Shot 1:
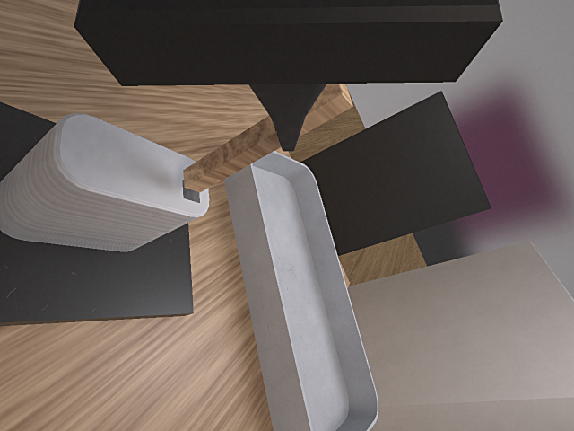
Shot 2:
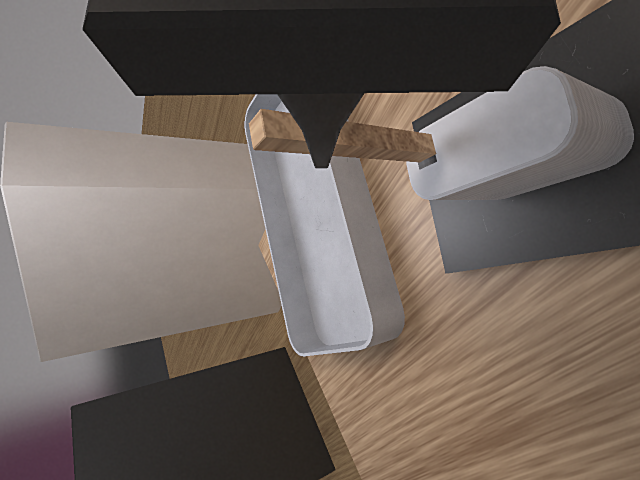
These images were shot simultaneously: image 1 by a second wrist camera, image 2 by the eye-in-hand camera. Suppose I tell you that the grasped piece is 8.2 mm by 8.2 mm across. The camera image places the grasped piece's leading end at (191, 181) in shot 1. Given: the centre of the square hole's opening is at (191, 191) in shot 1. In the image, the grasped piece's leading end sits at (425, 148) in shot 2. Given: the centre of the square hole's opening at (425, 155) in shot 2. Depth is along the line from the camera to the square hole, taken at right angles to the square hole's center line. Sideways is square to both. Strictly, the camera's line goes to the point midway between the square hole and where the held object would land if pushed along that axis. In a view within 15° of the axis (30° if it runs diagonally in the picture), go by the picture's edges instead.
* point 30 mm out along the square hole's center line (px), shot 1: (240, 163)
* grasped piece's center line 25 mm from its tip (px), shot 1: (234, 156)
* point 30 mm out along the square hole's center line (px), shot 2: (373, 149)
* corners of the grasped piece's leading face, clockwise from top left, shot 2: (415, 143), (431, 134), (436, 154), (420, 162)
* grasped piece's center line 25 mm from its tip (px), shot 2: (380, 143)
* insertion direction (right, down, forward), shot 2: [0.82, -0.06, 0.58]
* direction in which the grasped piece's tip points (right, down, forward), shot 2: [0.81, -0.07, 0.58]
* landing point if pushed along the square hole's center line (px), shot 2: (436, 149)
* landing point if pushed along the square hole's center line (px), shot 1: (180, 187)
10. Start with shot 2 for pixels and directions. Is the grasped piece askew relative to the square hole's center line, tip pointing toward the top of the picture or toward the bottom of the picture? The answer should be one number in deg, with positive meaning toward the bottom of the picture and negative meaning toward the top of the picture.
0
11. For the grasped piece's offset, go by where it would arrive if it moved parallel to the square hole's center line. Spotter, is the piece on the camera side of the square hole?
Yes
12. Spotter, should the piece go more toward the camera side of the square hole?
No
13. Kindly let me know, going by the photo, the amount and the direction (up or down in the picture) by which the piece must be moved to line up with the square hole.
Down, 2.6 mm
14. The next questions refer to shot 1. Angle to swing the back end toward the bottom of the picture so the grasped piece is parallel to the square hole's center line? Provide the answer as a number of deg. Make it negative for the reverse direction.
0
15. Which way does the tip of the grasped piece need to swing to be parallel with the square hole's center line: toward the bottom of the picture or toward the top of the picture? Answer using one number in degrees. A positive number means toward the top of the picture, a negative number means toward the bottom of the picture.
0
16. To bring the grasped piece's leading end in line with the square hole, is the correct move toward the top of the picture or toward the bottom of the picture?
down
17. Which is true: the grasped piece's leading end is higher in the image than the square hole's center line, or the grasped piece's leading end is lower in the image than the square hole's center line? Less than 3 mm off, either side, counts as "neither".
higher
